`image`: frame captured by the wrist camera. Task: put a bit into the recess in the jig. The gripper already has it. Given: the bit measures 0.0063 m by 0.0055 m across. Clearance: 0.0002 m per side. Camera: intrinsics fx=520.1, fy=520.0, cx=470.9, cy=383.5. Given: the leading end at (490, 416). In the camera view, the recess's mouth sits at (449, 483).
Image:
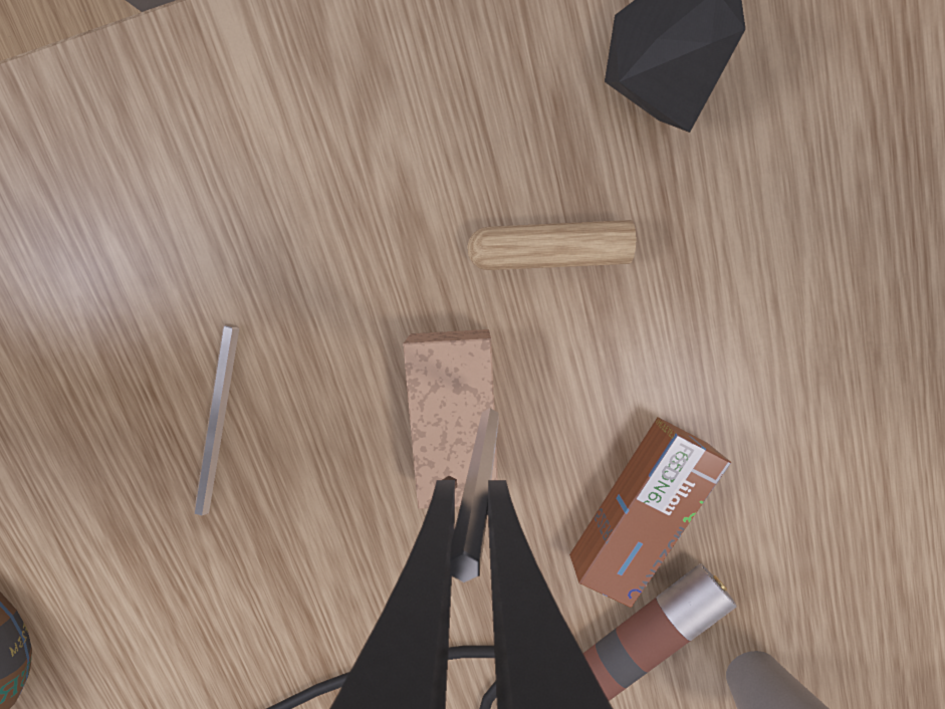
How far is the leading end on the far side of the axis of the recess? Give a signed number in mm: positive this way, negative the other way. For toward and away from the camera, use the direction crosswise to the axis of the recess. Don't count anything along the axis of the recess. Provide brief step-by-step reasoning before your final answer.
Leading end at (490, 416), recess at (449, 483)
Gap along the axis ≈ 21.4 mm
Pushed straight in, it lands at (488, 398)
Its miss has a component of 85.4 px nearer to the camera
Scale that way ≈ 2.53 px/mm
Offset = 85.4 / 2.53 = 33.8 mm
Answer: -33.8
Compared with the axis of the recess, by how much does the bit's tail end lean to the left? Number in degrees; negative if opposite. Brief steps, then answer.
Leading end at (490, 416)
50 mm back along its center line: (478, 483)
If it were straight, that would be at (497, 483)
The difference has a component of 19.4 px to the left
At about 4.33 px/mm, that's 19.4 / 4.33 = 4.5 mm
Its tail end leans asin(4.5 / 50) = 5° that way, so its leading end points to the right
Answer: 5
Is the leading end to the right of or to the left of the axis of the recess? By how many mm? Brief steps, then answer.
Leading end at (490, 416), recess at (449, 483)
Gap along the axis ≈ 21.4 mm
Pushed straight in, it lands at (488, 398)
Its miss has a component of 37.4 px to the right
Scale that way ≈ 2.69 px/mm
Offset = 37.4 / 2.69 = 13.9 mm
Answer: Right, 13.9 mm
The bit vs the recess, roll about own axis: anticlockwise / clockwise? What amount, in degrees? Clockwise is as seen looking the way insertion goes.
Clockwise, 3 degrees
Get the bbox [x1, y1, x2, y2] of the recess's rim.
[441, 475, 457, 491]
